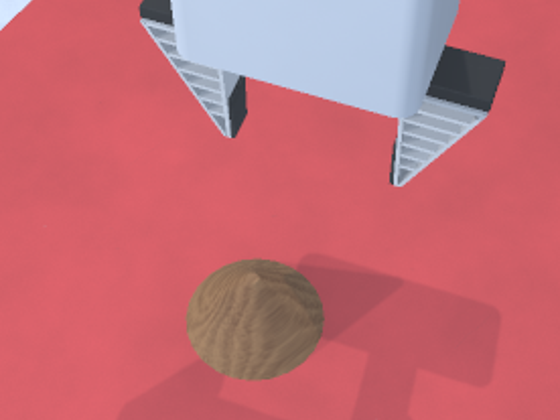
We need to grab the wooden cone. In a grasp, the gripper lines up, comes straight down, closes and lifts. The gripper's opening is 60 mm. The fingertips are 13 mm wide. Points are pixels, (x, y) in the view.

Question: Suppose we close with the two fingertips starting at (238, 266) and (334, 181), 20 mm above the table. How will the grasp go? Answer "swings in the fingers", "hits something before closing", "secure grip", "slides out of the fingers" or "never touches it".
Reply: hits something before closing
